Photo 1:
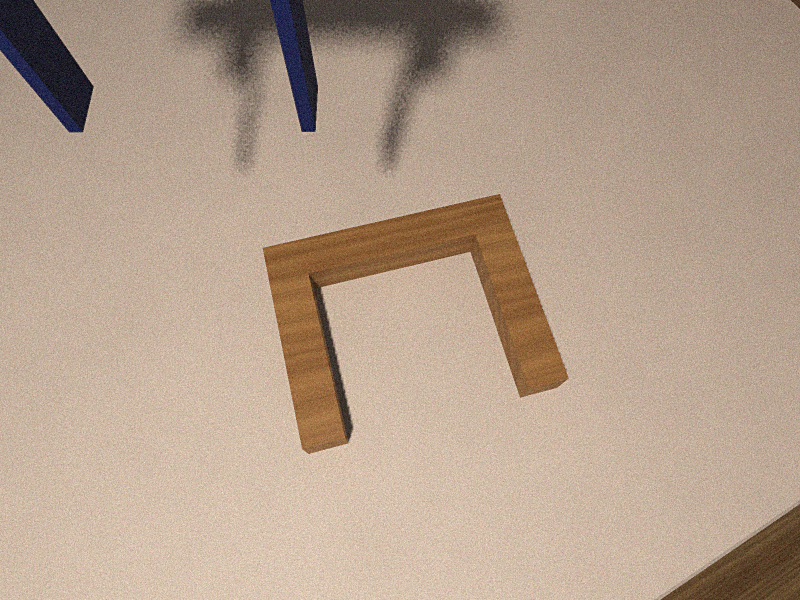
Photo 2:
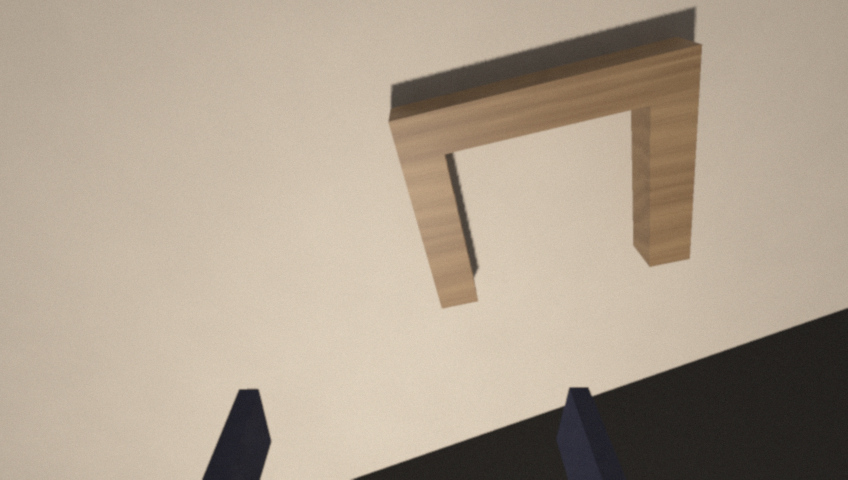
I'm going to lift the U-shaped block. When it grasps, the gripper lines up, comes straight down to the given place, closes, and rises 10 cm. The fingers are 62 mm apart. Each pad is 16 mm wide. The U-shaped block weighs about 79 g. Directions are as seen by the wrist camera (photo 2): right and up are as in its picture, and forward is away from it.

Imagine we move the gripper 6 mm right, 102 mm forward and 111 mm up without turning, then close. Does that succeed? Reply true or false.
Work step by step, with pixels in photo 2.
Open fingertips: (360, 65) and (505, 67)
Their height above the table: 11 mm
Way in: a finger hits the U-shaped block at (516, 90).
Answer: false
